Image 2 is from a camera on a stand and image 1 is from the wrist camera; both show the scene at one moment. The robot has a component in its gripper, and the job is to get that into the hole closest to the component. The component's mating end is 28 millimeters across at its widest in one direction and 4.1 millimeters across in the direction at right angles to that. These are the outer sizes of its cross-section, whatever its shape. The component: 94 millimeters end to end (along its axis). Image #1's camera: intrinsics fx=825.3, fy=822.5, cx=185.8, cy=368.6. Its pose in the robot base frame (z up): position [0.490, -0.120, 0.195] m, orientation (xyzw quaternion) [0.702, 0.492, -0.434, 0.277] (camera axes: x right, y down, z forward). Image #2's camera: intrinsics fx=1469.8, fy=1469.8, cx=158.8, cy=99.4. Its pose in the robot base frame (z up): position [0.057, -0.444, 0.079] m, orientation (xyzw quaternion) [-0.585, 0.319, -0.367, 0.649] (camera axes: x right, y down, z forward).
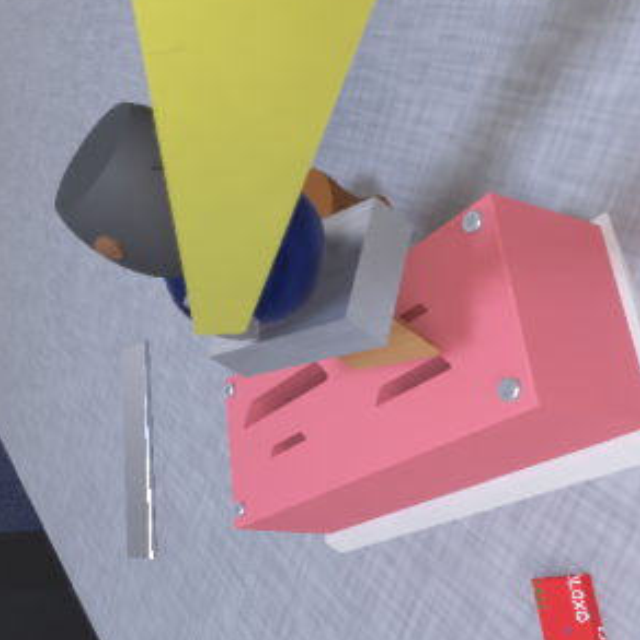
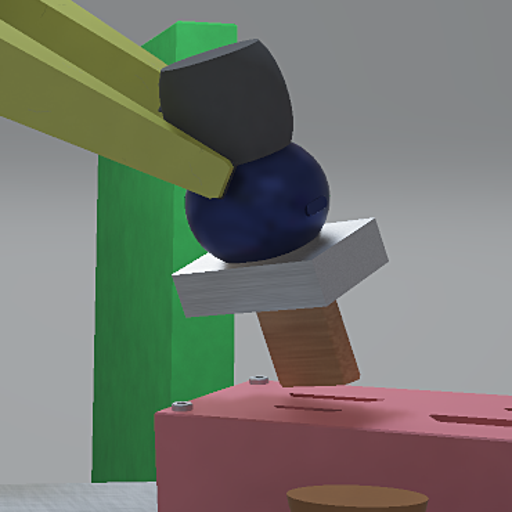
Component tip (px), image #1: (399, 355)
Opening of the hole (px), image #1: (410, 380)
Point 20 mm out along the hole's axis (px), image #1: (347, 369)
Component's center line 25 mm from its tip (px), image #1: (330, 311)
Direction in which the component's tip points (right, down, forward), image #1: [0.79, 0.42, 0.45]
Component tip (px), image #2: (316, 383)
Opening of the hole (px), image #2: (333, 397)
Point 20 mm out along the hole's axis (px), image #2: (330, 324)
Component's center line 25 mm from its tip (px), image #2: (288, 297)
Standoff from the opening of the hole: 4.6 mm
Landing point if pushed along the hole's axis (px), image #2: (317, 400)
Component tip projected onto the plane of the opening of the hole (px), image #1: (413, 358)

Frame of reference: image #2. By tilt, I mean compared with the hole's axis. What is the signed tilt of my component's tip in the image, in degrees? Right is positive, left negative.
15°

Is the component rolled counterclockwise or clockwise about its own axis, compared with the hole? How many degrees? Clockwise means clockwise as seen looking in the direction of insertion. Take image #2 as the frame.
11 deg clockwise

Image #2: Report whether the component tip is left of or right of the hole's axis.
Left

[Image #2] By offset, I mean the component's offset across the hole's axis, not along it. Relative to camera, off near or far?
Near

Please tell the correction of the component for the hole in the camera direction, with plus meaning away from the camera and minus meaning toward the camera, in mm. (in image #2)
+3.6 mm

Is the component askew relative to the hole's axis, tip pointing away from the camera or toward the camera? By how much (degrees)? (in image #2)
10 deg away

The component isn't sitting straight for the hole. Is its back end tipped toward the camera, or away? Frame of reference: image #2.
Toward
